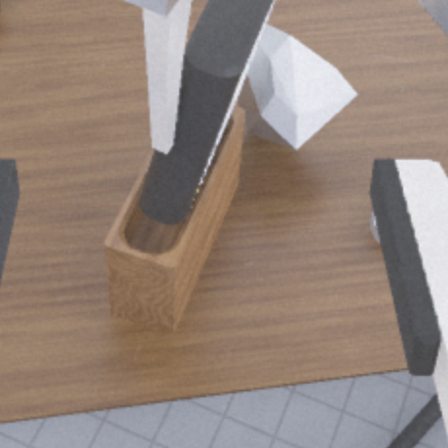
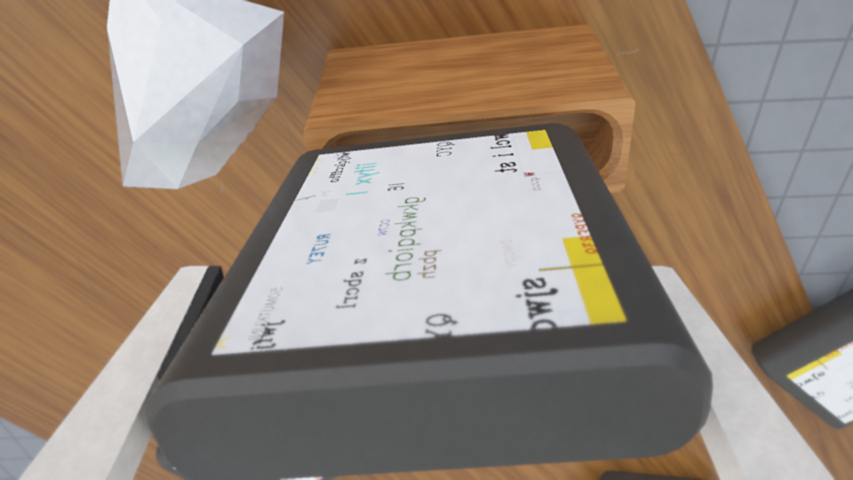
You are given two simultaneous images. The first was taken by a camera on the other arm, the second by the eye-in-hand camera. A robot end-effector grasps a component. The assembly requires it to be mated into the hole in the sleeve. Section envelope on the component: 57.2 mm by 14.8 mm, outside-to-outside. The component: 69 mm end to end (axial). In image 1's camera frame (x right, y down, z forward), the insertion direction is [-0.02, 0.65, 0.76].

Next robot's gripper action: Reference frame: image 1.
Tilt the component's rear end 11° left and 2° farther from the camera, pivoting on its leading end. Shift the component 3 mm left and 6 mm closer to the camera. Then guide it straight in.
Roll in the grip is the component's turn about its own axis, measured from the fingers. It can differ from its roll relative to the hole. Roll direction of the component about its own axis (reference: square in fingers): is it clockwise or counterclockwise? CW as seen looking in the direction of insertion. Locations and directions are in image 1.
Counterclockwise
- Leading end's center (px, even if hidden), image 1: (188, 151)
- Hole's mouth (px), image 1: (178, 173)
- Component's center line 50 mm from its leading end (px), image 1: (226, 42)
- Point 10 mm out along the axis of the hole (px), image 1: (179, 152)
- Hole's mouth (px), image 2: (469, 161)
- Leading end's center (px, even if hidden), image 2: (435, 169)
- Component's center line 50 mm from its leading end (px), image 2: (426, 318)
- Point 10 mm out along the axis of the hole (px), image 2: (472, 189)
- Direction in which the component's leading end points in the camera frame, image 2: [0.04, -0.48, 0.88]
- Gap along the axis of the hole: 3 mm
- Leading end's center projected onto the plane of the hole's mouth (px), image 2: (435, 162)
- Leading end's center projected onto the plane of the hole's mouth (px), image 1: (188, 156)
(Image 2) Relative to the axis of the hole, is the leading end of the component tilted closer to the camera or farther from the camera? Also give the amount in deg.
Farther, 11°
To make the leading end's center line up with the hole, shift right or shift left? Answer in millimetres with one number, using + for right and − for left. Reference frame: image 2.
7
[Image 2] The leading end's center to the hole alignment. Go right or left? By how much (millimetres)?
Right, 7 mm
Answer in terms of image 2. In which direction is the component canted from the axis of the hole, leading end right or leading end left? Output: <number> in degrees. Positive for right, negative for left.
1
